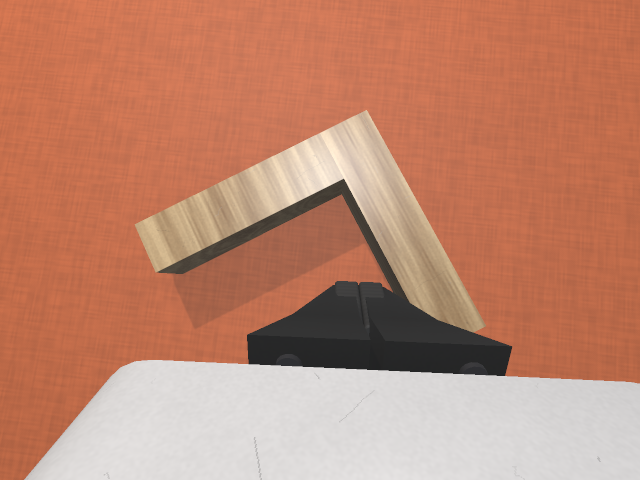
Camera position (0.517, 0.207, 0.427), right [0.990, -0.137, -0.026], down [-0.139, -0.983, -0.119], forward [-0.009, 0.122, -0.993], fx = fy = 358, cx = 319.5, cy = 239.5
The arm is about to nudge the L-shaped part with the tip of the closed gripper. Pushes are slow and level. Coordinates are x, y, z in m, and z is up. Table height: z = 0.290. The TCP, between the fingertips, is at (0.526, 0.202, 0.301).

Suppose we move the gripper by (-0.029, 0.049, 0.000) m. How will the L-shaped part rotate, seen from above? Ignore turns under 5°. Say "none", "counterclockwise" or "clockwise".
clockwise

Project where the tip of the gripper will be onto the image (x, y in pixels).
(258, 170)

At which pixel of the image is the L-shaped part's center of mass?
(325, 220)

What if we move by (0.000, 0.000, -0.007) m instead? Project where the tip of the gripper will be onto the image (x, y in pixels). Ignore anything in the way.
(356, 292)

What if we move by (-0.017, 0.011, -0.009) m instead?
(305, 268)
